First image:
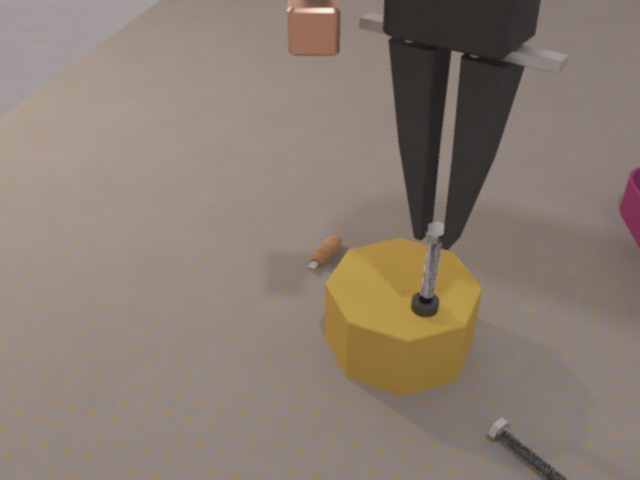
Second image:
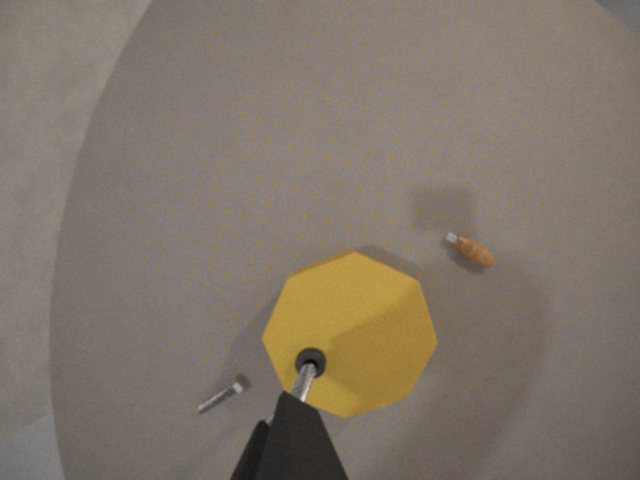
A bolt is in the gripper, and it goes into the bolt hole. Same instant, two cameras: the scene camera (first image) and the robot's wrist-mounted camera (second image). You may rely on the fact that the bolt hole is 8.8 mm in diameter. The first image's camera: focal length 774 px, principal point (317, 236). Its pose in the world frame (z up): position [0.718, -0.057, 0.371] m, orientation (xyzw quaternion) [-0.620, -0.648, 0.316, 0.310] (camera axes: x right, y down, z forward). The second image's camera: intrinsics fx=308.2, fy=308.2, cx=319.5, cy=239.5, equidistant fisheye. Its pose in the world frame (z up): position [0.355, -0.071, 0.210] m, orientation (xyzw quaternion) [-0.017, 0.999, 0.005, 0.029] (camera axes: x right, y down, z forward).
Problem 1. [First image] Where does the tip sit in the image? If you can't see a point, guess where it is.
(426, 293)

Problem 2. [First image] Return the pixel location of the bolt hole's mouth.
(425, 299)

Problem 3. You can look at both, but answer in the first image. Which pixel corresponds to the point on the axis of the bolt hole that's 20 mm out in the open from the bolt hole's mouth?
(428, 274)

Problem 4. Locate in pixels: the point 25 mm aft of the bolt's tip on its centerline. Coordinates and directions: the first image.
(431, 264)

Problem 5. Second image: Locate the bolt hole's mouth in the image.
(310, 366)

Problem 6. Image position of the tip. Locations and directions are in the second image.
(309, 370)

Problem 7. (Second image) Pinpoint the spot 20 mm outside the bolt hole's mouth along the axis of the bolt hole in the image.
(306, 382)

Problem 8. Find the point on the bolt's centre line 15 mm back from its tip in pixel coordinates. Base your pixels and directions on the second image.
(303, 383)

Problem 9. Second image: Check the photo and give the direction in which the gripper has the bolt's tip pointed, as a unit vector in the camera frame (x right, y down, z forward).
[0.15, -0.02, 0.99]

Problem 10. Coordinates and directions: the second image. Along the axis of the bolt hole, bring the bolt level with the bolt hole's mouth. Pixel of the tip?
(309, 366)

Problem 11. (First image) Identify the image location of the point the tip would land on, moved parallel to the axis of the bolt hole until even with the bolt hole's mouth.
(426, 299)

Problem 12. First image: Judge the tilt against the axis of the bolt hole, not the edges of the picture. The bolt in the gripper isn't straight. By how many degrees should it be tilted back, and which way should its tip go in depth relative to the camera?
5°, tip toward the camera

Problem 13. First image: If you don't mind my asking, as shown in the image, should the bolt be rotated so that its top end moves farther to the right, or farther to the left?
Its top end should move 2° farther to the left.

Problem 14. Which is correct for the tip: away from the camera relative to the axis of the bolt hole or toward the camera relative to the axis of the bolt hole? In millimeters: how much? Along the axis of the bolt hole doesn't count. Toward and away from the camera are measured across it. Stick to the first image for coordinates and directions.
0.1 mm toward

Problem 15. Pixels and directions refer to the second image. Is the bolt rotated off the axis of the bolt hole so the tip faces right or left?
Right

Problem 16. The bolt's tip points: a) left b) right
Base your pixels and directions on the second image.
b
